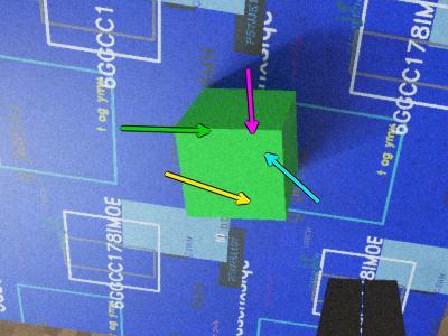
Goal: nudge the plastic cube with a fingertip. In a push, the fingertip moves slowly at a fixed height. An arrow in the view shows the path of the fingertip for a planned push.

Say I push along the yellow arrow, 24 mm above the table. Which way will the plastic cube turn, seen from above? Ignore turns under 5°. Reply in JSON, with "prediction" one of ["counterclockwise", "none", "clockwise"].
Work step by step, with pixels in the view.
The push goes from (166, 173) to (247, 201).
In the view, it goes mostly right.
The center of mass is at (243, 151).
The push's line passes below the center of mass.
Pushing right, below the center of mass, turns it counterclockwise.
Answer: {"prediction": "counterclockwise"}
